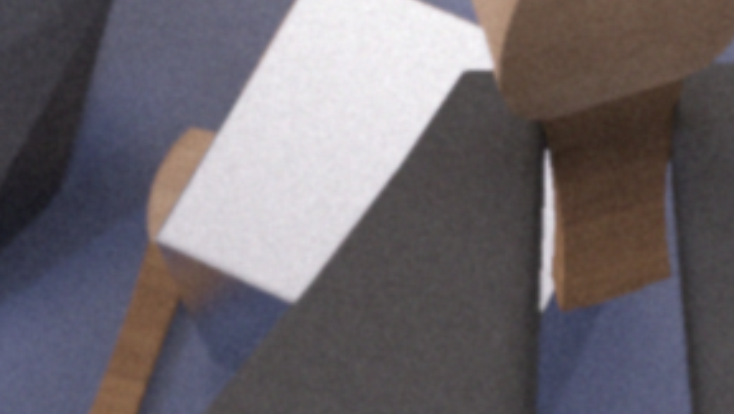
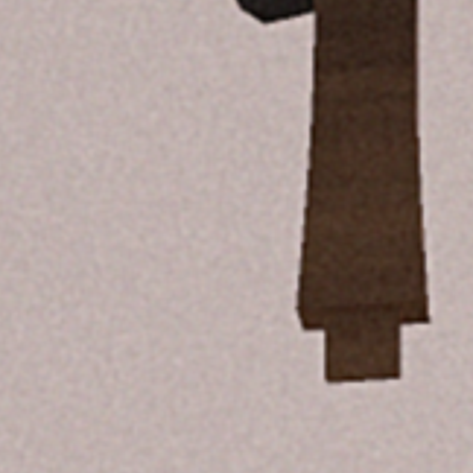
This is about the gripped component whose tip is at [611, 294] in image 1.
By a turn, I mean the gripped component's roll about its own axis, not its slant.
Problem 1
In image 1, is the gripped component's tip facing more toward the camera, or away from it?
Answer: away
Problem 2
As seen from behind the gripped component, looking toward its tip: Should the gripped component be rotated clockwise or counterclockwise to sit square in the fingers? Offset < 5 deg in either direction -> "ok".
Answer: clockwise
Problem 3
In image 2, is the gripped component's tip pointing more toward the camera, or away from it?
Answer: toward
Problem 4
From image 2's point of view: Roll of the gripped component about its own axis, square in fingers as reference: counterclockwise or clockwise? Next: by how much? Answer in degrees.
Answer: clockwise, 16 deg
